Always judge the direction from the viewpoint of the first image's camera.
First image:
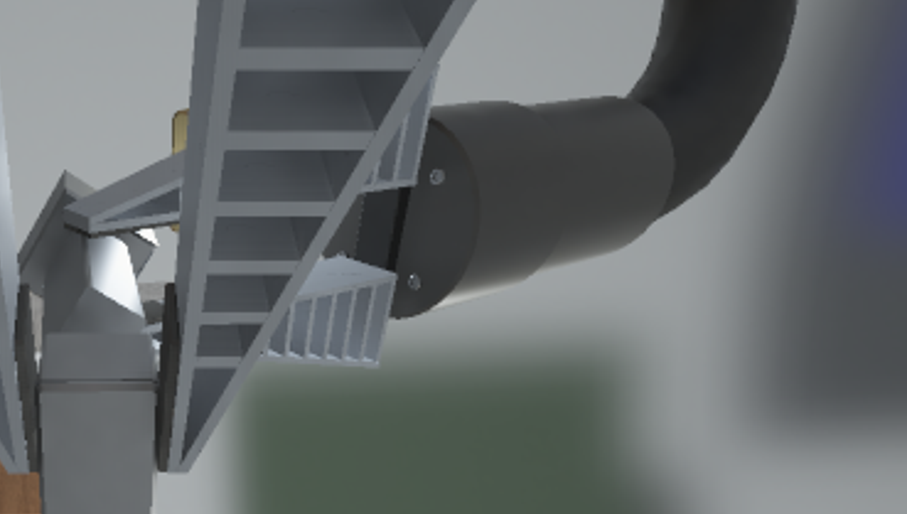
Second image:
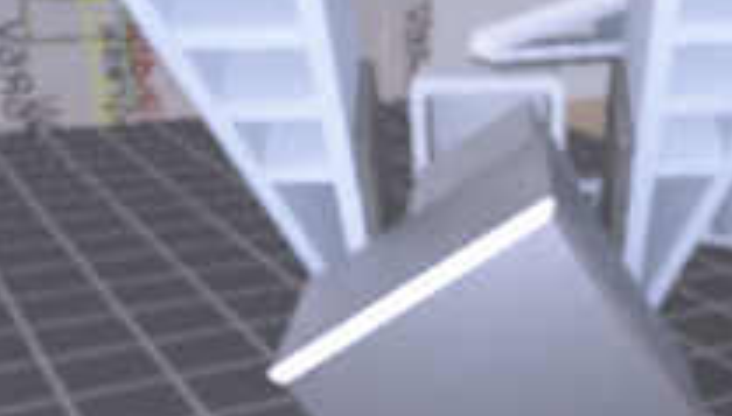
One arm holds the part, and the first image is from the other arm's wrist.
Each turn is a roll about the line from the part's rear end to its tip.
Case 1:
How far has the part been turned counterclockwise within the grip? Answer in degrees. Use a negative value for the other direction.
-32
